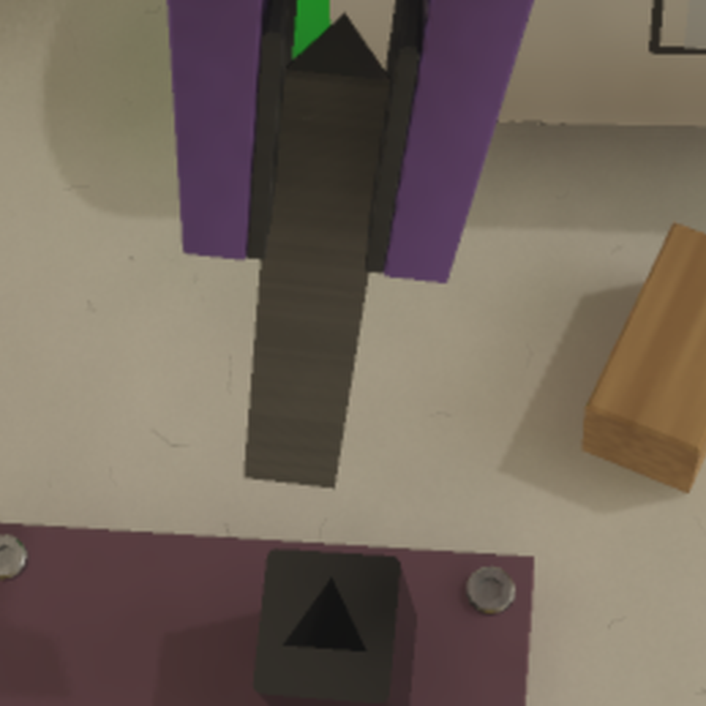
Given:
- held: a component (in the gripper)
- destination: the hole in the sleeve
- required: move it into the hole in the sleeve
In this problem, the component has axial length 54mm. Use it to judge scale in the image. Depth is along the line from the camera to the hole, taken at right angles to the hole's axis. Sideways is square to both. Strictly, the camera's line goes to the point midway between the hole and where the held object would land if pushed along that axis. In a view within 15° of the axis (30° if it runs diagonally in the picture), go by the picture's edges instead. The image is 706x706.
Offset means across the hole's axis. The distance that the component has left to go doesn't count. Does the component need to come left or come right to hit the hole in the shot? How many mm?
Left, 4.3 mm
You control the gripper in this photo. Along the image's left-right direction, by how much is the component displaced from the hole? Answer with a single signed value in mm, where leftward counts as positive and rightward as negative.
-4.3 mm
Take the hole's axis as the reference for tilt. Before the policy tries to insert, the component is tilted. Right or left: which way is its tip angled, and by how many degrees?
Left, 18 degrees
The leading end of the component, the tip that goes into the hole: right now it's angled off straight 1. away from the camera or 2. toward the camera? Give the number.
2
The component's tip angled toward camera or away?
toward
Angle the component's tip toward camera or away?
away
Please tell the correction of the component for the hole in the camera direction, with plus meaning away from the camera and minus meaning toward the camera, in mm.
-7.8 mm
